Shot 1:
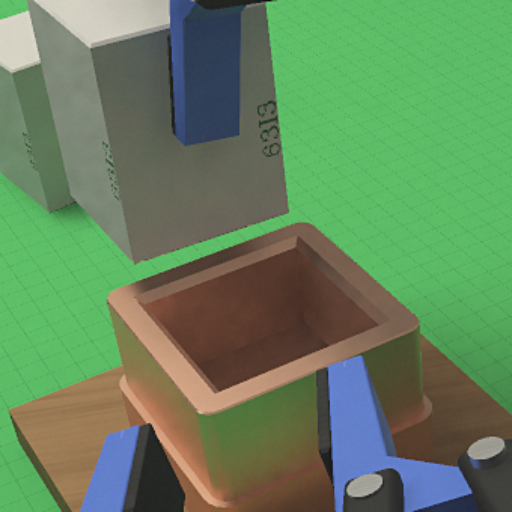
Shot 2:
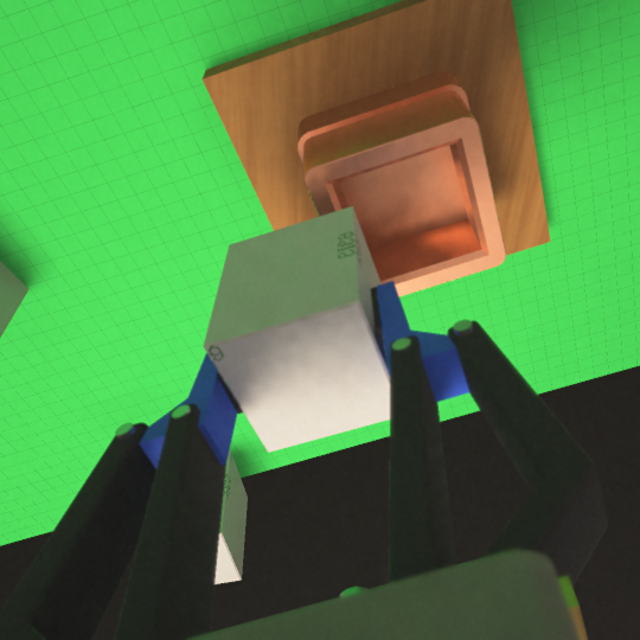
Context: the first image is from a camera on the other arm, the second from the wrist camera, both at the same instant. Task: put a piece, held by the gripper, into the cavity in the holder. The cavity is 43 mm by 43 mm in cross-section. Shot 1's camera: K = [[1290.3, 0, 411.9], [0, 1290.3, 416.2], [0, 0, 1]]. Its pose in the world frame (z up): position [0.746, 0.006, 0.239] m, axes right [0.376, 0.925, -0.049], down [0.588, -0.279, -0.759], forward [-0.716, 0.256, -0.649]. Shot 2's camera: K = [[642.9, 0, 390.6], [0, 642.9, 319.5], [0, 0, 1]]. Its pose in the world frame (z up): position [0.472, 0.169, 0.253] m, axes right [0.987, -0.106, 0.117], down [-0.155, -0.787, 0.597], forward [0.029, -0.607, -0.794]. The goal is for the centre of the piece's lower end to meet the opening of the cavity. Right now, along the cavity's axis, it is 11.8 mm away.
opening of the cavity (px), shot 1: [259, 308]
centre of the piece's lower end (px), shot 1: [178, 206]
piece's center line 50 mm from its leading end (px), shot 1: [145, 15]
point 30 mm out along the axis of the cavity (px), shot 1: [242, 202]
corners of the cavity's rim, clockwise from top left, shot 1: [143, 297], [294, 241], [379, 319], [218, 386]
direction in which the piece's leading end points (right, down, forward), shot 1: [0.04, 0.79, 0.62]
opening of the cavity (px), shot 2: [411, 221]
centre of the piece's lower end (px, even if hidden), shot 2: [313, 277]
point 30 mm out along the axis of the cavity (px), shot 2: [425, 266]
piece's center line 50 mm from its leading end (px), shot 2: [310, 372]
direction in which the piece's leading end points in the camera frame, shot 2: [-0.08, -0.58, 0.81]
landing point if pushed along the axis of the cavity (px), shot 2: [313, 259]
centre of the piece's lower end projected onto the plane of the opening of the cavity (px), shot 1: [185, 244]
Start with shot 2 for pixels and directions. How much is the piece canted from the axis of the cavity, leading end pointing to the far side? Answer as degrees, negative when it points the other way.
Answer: 1.4
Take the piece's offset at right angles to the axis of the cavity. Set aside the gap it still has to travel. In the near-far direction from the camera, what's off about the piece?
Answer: It's too far from the camera.
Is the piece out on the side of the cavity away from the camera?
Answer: Yes
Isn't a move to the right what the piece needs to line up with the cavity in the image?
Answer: Yes
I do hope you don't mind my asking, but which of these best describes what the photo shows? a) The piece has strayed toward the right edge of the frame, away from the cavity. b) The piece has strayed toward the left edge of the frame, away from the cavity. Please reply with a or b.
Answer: b
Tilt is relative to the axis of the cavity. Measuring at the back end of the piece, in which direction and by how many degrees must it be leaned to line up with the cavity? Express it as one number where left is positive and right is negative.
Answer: -2.1°
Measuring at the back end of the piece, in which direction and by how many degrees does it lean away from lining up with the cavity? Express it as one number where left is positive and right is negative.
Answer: +2.1°
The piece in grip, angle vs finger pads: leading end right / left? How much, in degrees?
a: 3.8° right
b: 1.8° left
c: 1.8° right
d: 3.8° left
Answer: c
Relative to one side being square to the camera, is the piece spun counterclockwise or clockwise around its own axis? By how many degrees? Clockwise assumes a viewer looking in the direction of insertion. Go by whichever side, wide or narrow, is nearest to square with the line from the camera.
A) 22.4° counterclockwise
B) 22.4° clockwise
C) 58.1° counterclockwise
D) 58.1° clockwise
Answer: A
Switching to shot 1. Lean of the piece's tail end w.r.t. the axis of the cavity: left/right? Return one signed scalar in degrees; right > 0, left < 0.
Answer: 1.0
